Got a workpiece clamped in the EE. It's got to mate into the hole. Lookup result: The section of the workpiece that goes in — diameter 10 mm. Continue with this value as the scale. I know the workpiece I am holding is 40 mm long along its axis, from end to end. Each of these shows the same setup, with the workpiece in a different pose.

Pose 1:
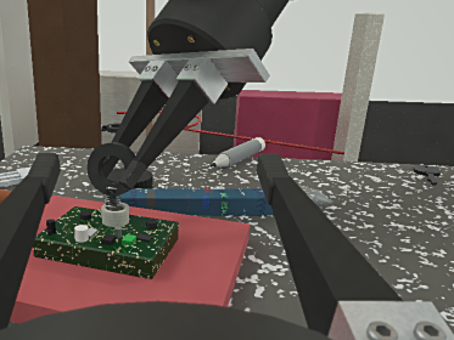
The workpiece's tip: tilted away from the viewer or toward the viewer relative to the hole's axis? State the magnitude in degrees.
Toward, 8 degrees

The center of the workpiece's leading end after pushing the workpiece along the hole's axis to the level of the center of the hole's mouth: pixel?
[112, 206]

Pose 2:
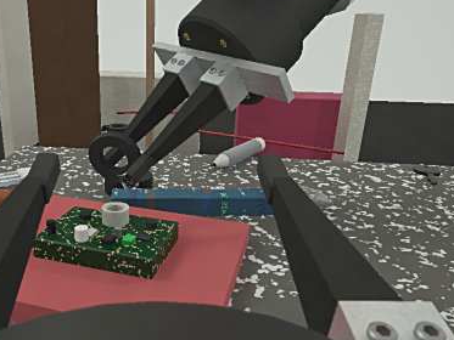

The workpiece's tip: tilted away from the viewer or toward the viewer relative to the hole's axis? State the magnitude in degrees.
Away, 7 degrees

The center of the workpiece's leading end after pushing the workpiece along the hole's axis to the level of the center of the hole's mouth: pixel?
[132, 202]

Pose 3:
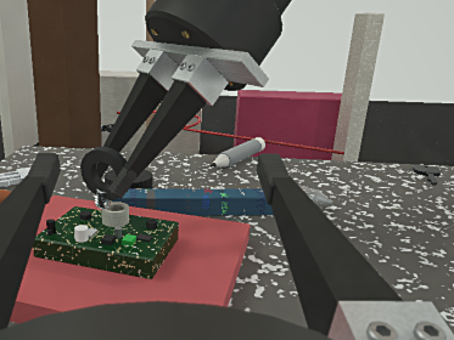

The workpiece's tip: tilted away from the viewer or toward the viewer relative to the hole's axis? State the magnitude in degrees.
Away, 13 degrees

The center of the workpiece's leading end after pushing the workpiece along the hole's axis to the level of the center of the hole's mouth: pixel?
[102, 206]

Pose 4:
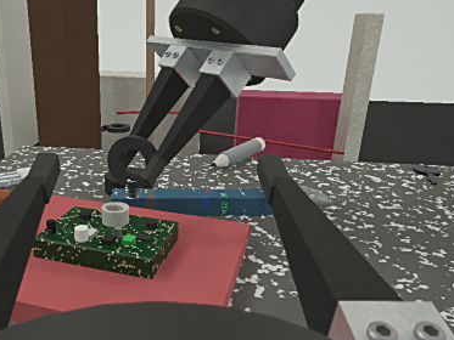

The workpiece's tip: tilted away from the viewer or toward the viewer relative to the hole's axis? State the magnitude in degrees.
0 degrees

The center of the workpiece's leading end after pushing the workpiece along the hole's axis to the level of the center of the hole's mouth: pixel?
[132, 202]
